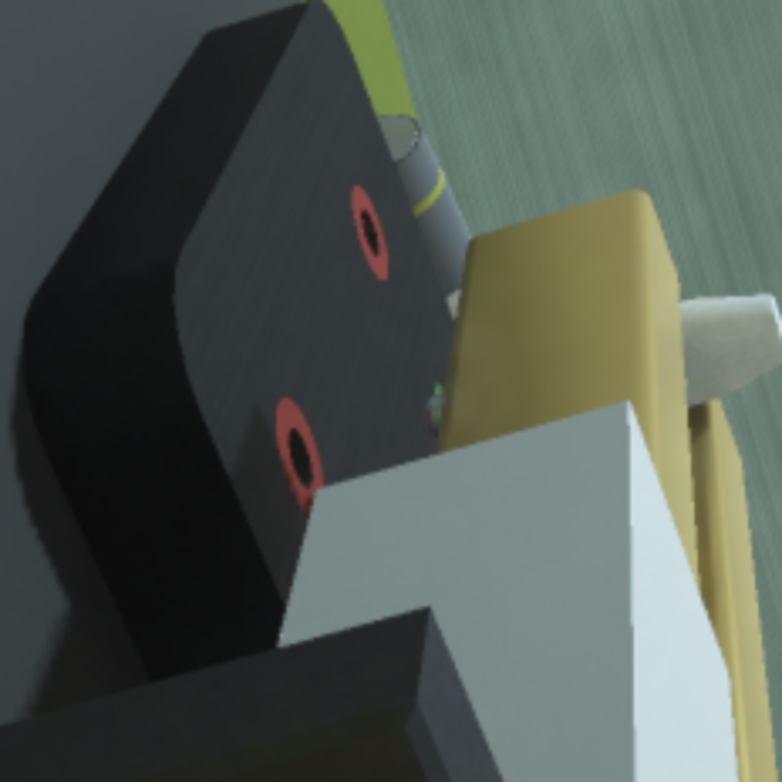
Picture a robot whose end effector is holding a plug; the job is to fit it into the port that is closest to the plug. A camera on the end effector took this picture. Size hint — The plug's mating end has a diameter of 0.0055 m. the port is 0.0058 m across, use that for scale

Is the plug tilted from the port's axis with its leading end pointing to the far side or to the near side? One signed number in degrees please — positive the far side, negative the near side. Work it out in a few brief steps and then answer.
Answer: If it were straight, the plug would be seen about 77° from end-on
It's seen about 77° from end-on
Its rear end leans 77 - 77 = 0°
So: 0

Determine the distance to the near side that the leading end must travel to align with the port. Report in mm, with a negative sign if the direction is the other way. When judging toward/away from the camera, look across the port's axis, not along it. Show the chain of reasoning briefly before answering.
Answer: Leading end at (431, 427), port at (300, 458)
Gap along the axis ≈ 11.5 mm
Pushed straight in, it lands at (313, 461)
Its miss has a component of 12.2 px to the far side
Scale that way ≈ 3.22 px/mm
Offset = 12.2 / 3.22 = 3.8 mm
So: 3.8
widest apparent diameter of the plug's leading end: 42 px
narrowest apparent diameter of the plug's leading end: 10 px
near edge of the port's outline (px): (290, 461)
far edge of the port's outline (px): (309, 456)
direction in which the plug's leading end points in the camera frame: [-0.95, 0.29, 0.10]
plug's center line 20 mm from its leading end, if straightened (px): (640, 367)
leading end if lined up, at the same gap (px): (420, 424)
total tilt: 0 degrees
